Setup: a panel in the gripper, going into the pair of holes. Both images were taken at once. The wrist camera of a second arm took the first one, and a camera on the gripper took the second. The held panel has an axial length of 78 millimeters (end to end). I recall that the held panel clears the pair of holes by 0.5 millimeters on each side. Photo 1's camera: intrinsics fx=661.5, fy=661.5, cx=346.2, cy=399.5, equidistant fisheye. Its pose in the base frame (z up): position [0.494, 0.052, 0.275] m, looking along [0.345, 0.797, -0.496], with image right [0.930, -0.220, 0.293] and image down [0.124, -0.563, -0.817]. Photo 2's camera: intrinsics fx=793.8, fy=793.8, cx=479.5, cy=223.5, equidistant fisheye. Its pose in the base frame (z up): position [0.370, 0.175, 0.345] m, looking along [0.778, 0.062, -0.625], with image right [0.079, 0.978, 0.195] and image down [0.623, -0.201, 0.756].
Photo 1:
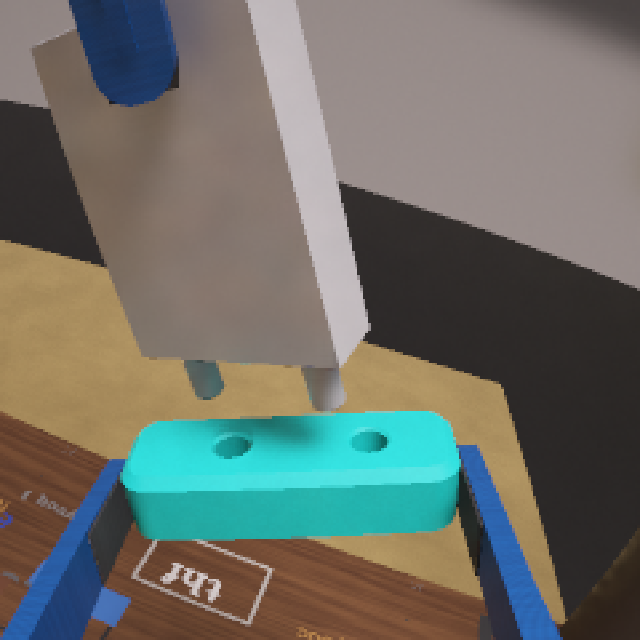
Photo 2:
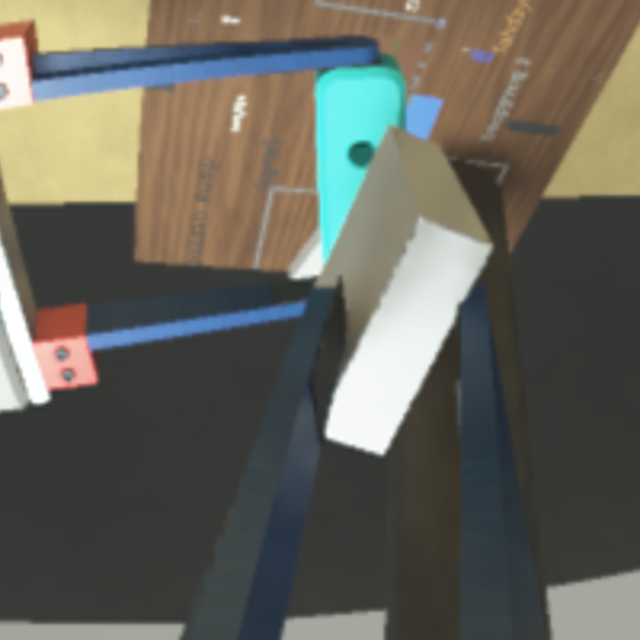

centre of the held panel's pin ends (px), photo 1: (266, 397)
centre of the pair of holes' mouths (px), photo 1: (299, 442)
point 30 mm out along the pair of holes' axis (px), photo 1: (286, 311)
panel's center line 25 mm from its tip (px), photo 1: (230, 287)
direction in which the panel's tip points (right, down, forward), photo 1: [0.20, 0.81, 0.56]
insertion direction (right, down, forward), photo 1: [0.04, 0.84, 0.55]
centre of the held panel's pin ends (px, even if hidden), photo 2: (372, 199)
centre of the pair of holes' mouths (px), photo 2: (362, 201)
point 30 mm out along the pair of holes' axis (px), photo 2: (371, 259)
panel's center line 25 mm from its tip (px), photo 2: (378, 233)
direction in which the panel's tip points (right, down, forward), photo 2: [-0.19, -0.35, 0.92]
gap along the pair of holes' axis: 10 mm
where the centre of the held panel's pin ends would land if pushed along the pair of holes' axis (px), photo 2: (369, 181)
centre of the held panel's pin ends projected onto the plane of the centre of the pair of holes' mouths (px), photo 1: (271, 438)
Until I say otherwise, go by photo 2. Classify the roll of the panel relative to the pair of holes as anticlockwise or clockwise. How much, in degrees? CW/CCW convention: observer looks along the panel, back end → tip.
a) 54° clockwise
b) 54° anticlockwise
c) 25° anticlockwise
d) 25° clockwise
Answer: d
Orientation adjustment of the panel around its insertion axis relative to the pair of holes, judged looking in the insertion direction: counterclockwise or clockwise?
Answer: counterclockwise
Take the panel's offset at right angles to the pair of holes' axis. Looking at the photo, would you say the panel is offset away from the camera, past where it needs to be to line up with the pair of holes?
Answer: No
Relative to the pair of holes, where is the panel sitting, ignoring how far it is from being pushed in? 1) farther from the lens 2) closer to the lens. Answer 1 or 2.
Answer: 2
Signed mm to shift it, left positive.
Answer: 3 mm
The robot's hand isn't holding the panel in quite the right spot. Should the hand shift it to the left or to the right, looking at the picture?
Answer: It should shift it to the left.
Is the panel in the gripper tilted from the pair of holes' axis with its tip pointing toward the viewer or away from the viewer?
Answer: away
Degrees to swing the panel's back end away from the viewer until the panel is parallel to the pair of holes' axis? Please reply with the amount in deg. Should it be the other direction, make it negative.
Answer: 10
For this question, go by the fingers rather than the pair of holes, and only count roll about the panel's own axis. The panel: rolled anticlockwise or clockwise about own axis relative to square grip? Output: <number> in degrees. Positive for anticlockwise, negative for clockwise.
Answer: -28
